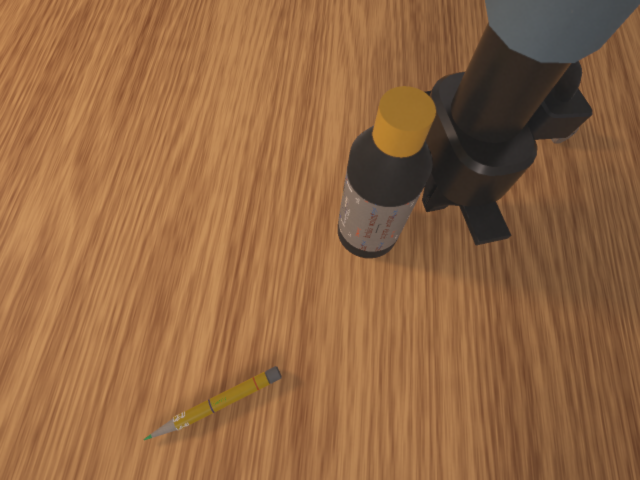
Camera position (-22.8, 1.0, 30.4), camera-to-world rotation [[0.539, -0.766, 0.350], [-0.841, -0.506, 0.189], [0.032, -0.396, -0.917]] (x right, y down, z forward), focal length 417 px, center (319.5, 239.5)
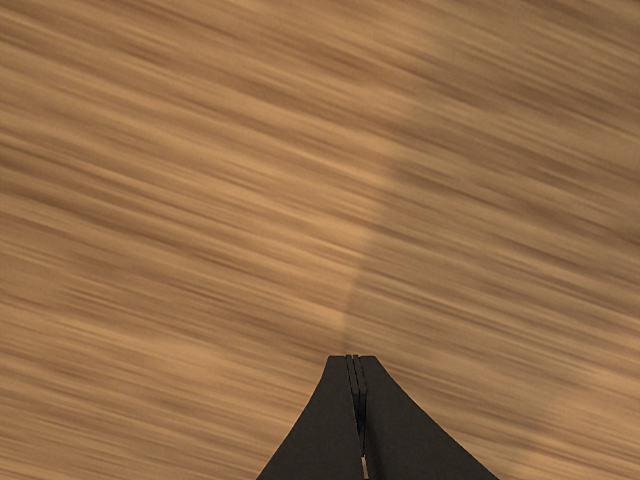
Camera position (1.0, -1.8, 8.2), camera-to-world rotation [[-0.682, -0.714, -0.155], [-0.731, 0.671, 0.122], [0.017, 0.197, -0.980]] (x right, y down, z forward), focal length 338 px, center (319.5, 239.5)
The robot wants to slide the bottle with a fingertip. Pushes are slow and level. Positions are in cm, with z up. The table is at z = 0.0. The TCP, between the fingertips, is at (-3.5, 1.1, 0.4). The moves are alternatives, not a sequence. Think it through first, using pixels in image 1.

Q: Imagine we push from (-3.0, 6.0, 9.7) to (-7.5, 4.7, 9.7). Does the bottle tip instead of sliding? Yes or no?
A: Center of mass: (380, 191)
Path: (410, 93) to (393, 151)
The push is 9.7 cm up, and the edge of the base is 2.5 cm past the center of mass.
Tipping takes table friction over about 0.3, and most tables have more.
Answer: Yes

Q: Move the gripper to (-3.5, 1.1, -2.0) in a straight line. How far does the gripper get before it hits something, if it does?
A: Path of the gripper's tip: (433, 204) to (425, 217)
Height above the table: 0.4 cm to -2.0 cm
After 0.4 cm, a finger hits the table at (422, 209).
Answer: About 0.4 cm
